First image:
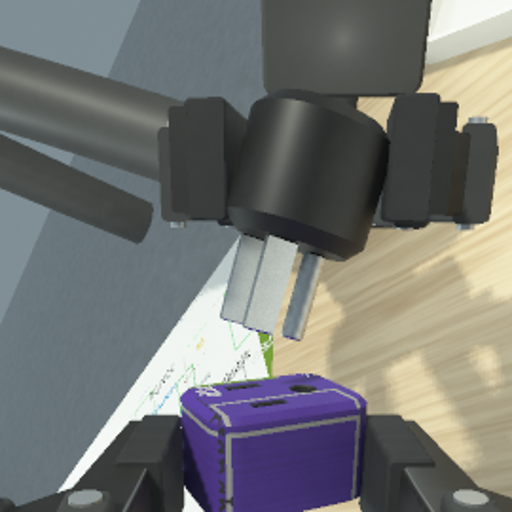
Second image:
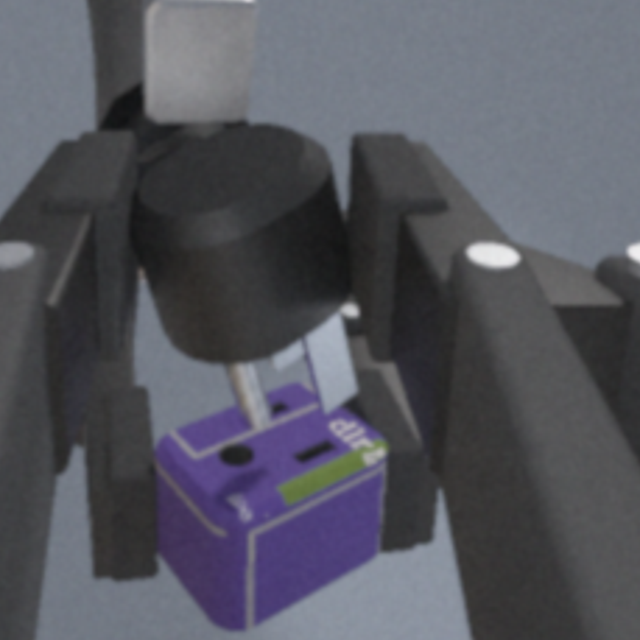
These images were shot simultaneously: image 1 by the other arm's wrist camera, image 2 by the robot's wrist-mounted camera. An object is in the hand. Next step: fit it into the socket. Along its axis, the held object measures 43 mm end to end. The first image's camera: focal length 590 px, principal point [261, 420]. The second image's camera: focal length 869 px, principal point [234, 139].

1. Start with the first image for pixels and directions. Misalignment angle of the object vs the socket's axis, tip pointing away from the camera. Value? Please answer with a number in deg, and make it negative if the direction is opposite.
-8

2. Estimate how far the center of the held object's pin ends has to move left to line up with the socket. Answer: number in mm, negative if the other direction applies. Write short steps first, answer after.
Tip at [266, 332], socket at [277, 391]
Gap along the axis ≈ 11.3 mm
Pushed straight in, it lands at [266, 385]
Its miss has a component of 11.7 px left
Scale that way ≈ 4.79 px/mm
Offset = 11.7 / 4.79 = 2.4 mm
=> -2.4

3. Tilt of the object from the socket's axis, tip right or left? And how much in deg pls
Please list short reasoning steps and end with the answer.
Tip at [266, 332]
30 mm back along its center line: [308, 184]
If it were straight, that would be at [268, 175]
The difference has a component of 40.2 px right
At about 5.18 px/mm, that's 40.2 / 5.18 = 7.8 mm
Its back end leans asin(7.8 / 30) = 15° that way, so its tip points left
=> left, 15 degrees

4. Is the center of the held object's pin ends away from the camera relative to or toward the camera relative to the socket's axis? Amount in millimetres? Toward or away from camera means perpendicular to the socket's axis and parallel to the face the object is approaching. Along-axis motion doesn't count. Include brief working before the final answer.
The first image: tip at [266, 332], socket at [277, 391]
The second image: tip at [287, 398], socket at [266, 441]
Let g be the gap along the axis, d the offset away from the first image's camera, and s the offset to the right in the first image
s ≈ -2.4 mm
In the first image it looks 12.2 mm out along the axis: 0.96 g + 0.28 d = 12.2
In the second image it looks 6.4 mm out along the axis: 0.8 g - 0.59 d - 0.11 s = 6.4
Solving: g = 11.3 mm, d = 4.9 mm
=> away, 4.9 mm
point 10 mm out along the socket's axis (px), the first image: [278, 343]
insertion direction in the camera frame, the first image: [-0.01, 0.94, 0.33]
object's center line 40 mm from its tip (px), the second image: [227, 184]
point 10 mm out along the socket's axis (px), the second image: [267, 389]
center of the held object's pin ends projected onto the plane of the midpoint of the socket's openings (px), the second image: [286, 459]
